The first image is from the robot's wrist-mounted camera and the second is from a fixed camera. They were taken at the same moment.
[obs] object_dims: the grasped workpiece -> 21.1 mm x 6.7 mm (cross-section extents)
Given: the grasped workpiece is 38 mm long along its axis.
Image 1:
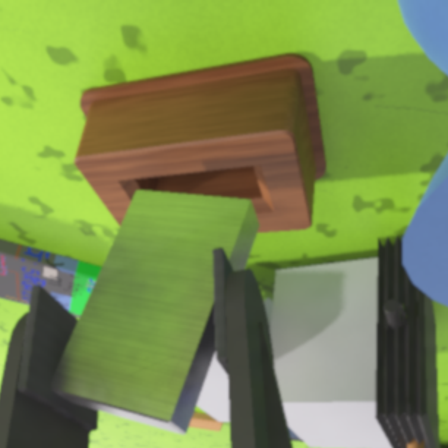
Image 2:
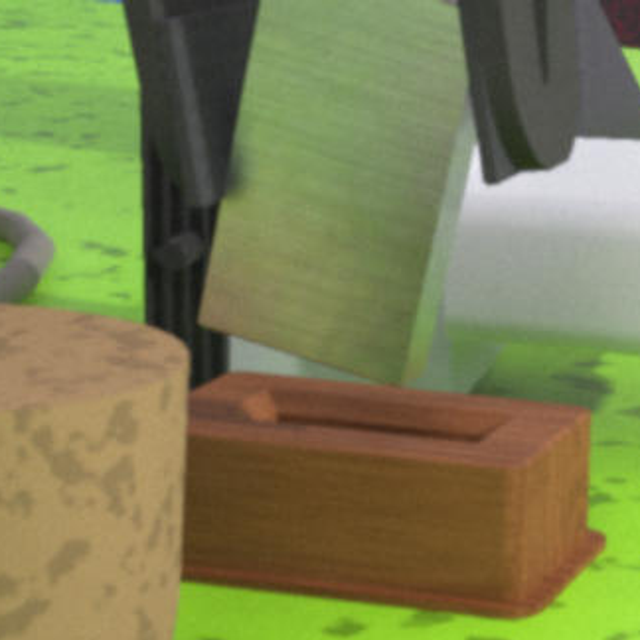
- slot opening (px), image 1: [197, 196]
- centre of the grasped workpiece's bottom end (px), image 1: [198, 205]
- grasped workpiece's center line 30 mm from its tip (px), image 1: [133, 366]
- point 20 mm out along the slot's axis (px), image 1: [180, 289]
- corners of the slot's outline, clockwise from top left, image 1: [131, 187], [251, 174], [262, 206], [150, 216]
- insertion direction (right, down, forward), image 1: [0.13, -0.92, 0.37]
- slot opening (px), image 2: [368, 414]
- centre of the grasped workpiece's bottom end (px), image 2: [311, 351]
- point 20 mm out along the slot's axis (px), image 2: [369, 219]
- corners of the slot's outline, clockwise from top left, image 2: [242, 413], [276, 394], [492, 416], [464, 436]
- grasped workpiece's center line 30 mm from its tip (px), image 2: [373, 54]
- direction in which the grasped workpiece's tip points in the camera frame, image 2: [-0.27, 0.91, 0.31]
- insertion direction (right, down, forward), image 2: [-0.06, 0.95, 0.30]
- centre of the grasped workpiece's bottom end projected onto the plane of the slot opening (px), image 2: [311, 426]
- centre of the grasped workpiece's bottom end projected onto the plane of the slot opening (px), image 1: [204, 170]

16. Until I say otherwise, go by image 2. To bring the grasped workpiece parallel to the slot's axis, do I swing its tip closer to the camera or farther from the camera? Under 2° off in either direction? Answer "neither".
closer

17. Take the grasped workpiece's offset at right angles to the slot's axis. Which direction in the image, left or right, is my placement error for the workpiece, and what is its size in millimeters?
Left, 5.6 mm

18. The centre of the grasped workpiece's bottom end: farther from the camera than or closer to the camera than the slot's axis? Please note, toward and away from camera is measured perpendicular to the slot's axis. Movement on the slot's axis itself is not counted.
closer

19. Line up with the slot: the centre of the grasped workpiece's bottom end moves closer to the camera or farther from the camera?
farther

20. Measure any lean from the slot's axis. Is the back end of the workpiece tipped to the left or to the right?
right

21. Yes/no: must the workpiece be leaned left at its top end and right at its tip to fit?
yes
